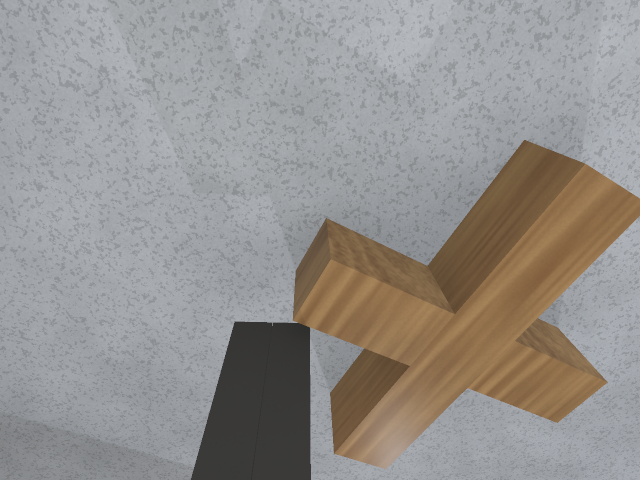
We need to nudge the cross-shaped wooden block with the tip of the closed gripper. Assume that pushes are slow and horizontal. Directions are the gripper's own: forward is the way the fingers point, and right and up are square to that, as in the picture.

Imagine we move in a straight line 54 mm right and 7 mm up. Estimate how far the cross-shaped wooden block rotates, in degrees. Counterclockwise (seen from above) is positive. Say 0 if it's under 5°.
-18

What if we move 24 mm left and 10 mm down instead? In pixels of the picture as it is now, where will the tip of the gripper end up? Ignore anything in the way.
(212, 352)

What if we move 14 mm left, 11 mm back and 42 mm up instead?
(223, 250)

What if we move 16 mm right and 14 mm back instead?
(315, 363)
